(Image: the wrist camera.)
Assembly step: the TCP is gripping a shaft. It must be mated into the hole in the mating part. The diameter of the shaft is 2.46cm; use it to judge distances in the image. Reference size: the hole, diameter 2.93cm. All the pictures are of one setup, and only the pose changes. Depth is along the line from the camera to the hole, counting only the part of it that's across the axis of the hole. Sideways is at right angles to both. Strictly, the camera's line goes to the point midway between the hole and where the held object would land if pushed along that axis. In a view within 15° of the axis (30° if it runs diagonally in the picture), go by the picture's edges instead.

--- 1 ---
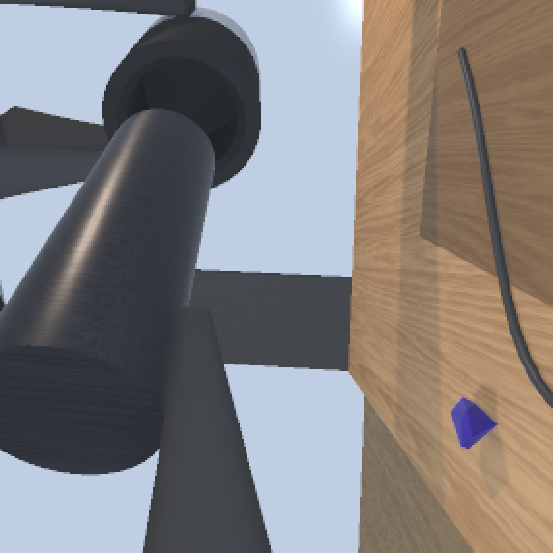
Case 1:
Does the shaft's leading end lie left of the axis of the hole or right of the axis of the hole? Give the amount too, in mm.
1.4 mm left
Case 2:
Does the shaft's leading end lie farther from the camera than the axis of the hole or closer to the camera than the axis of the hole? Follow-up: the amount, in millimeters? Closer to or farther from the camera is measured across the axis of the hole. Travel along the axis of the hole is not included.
3.8 mm farther
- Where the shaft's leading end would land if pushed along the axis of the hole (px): (172, 134)

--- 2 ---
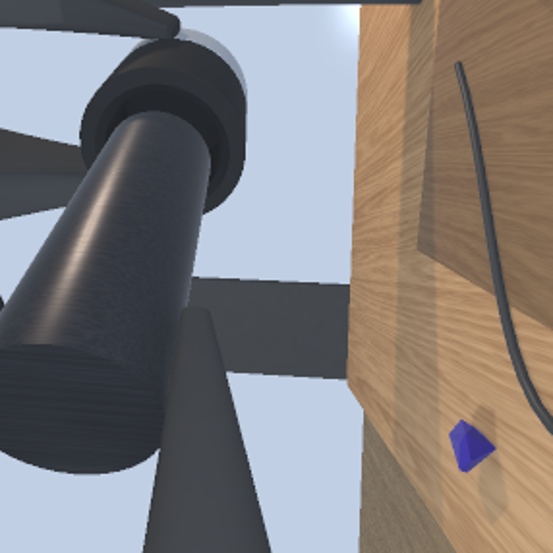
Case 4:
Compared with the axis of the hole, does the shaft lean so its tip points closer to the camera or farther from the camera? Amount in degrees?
0.0°
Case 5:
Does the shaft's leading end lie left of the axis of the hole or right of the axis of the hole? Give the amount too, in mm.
0.0 mm
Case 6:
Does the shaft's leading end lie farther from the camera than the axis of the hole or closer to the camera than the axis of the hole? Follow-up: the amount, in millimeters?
0.0 mm
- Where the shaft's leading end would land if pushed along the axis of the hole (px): (162, 152)

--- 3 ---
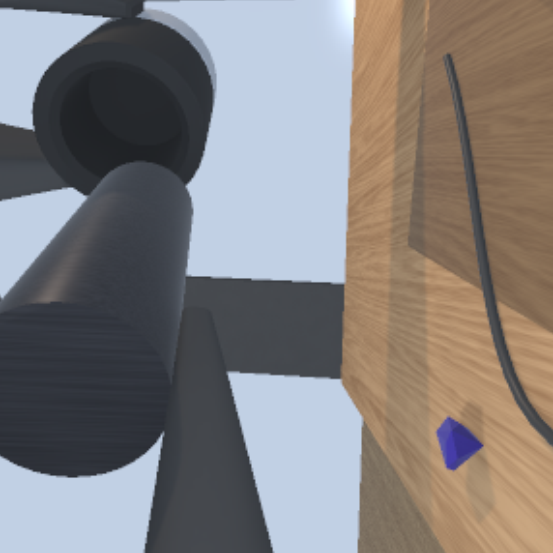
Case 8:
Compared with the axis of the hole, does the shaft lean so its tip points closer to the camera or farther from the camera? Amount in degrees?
13.6° farther
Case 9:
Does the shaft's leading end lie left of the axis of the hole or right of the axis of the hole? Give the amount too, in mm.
12.8 mm right
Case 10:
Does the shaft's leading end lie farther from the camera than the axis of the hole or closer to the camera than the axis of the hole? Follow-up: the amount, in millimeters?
13.7 mm farther
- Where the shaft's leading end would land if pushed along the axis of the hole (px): (147, 200)

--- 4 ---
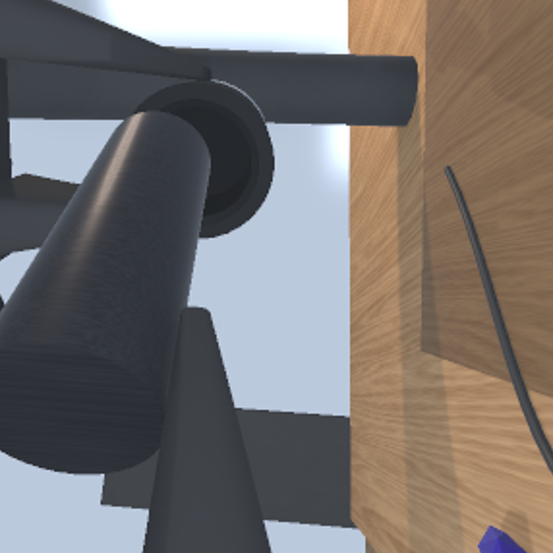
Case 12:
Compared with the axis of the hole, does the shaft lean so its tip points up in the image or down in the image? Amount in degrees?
15.2° up
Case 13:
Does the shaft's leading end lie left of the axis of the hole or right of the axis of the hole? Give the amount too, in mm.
7.5 mm left
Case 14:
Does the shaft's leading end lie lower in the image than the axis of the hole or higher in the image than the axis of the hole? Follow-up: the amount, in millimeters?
2.8 mm higher
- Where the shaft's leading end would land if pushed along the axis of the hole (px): (166, 154)

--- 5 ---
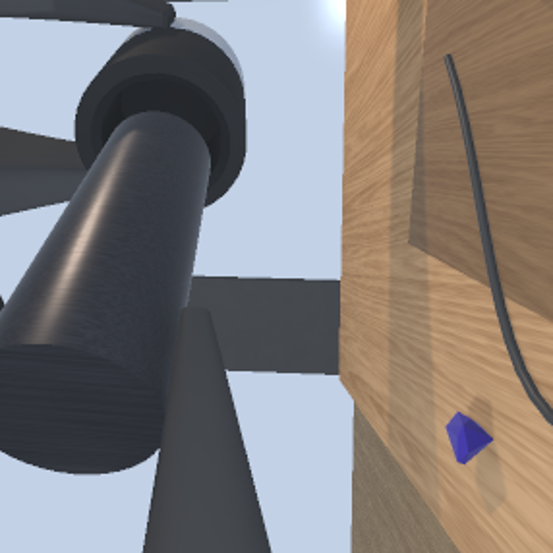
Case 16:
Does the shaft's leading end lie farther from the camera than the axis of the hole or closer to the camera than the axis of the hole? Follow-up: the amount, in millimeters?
3.2 mm farther
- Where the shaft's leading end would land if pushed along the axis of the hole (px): (160, 156)

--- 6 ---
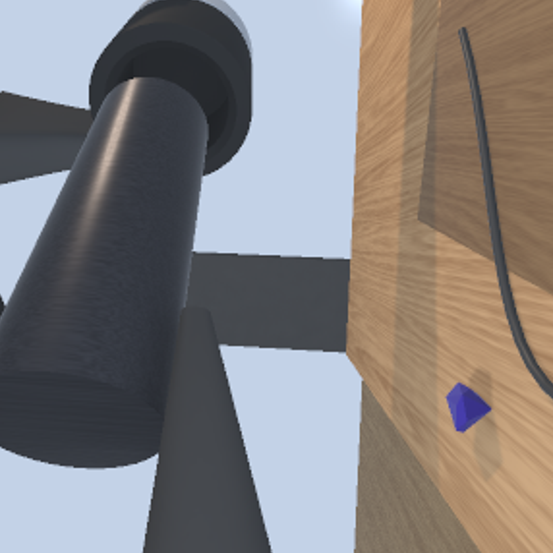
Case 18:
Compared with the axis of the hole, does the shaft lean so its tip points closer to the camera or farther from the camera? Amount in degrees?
5.3° closer
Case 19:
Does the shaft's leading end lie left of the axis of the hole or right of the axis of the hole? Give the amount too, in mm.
2.0 mm left
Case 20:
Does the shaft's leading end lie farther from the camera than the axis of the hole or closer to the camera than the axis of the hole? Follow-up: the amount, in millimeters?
0.3 mm closer
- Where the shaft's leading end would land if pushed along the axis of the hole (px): (163, 105)

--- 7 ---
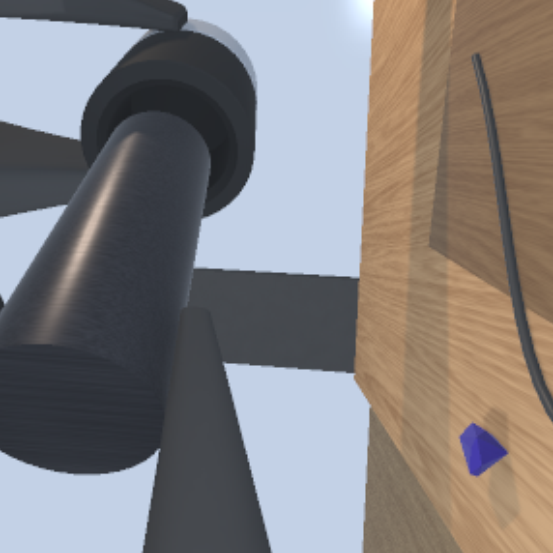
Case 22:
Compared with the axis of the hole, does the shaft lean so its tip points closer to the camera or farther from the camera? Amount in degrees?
1.5° farther
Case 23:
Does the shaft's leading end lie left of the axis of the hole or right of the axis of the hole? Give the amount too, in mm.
0.8 mm left
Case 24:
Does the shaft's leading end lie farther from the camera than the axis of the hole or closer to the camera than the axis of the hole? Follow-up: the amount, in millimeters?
3.4 mm farther
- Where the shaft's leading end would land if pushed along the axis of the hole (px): (159, 160)

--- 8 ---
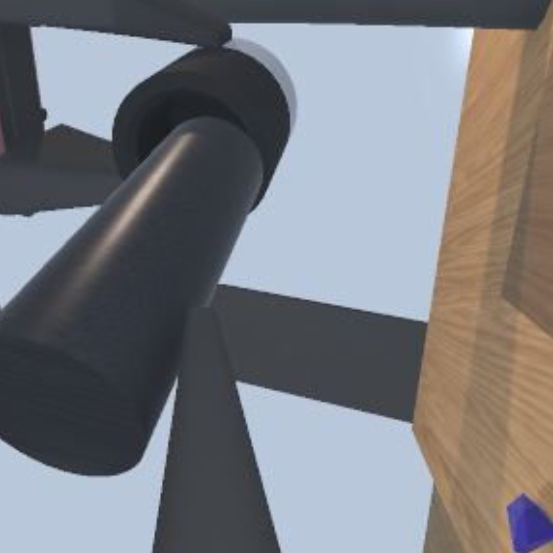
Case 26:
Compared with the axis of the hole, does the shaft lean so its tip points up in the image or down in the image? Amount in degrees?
1.1° up
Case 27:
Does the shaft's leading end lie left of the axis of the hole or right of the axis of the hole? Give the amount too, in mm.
6.7 mm right
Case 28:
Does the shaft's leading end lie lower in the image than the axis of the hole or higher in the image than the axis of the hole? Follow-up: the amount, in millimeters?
0.4 mm lower
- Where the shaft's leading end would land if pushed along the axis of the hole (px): (215, 162)
